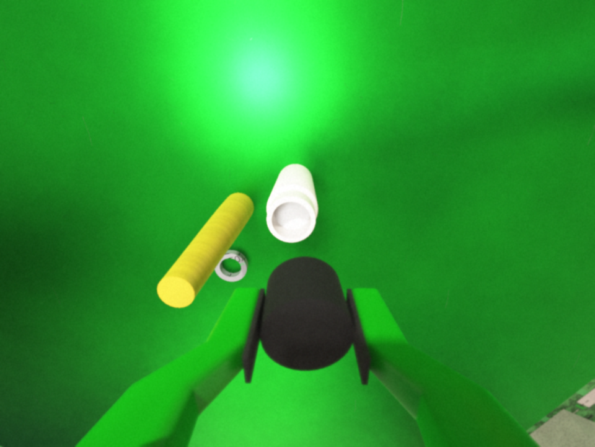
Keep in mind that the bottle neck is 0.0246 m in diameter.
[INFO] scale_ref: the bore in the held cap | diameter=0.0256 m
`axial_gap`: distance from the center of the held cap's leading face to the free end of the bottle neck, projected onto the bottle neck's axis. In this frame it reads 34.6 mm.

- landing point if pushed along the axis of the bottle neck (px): (303, 249)
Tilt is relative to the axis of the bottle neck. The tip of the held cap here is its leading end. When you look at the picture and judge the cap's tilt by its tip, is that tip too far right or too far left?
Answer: The tip is too far left.
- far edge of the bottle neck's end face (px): (290, 241)
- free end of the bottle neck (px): (291, 220)
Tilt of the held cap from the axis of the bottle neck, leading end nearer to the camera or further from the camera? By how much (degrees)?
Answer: nearer, 1°
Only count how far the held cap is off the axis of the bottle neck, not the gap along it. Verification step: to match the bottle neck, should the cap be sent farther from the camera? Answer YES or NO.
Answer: NO
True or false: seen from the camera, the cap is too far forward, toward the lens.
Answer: False
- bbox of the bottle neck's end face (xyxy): [267, 198, 314, 241]
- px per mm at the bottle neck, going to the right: 2.0
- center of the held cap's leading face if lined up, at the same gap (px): (287, 252)
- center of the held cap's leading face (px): (303, 288)
